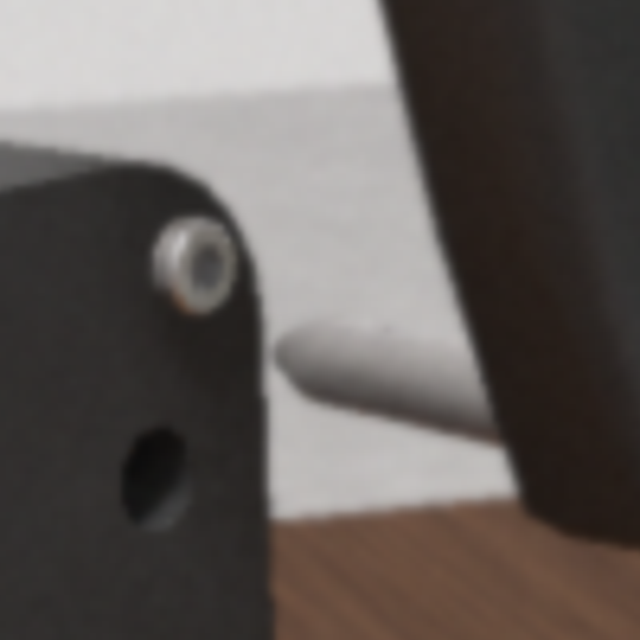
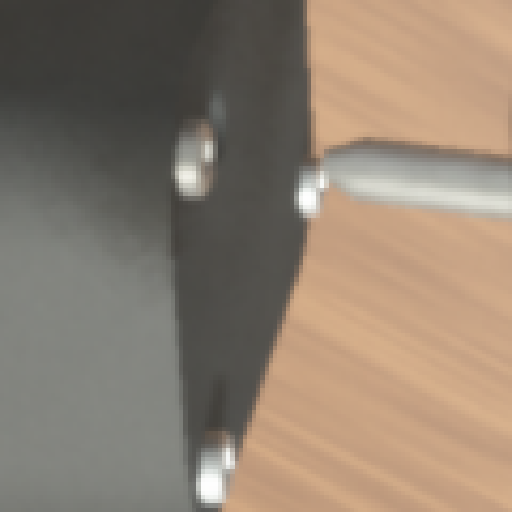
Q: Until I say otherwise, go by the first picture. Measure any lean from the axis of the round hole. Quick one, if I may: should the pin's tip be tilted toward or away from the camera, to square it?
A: Toward
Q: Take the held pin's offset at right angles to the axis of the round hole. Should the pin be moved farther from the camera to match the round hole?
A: Yes
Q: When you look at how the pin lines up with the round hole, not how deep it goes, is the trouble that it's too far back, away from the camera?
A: No
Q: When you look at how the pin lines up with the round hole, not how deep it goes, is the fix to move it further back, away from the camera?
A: Yes
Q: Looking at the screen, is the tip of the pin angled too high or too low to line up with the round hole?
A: Too high
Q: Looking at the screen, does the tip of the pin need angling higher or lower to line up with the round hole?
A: Lower
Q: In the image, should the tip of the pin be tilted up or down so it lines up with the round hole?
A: down
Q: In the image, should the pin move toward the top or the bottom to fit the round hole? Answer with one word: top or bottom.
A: bottom
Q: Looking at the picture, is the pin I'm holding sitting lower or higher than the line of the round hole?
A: higher
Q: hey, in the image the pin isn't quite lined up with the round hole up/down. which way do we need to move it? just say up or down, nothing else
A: down
